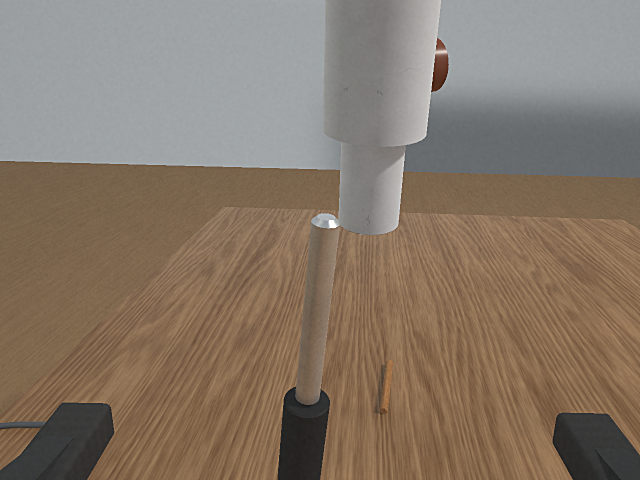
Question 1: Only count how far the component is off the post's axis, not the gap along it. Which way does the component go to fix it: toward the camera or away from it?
Away from the camera, 28.3 mm.
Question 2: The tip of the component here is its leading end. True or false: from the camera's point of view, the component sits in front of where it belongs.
True
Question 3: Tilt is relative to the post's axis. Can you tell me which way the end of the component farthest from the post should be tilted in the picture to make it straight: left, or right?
Right
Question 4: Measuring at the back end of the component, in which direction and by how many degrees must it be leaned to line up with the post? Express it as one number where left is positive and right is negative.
-4°
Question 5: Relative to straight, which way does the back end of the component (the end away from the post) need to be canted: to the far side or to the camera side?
Far side
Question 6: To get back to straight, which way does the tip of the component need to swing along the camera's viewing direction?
Toward the camera
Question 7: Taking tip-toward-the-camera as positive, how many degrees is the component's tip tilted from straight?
-2 degrees
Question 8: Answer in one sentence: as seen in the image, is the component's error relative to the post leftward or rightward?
Its error is rightward.
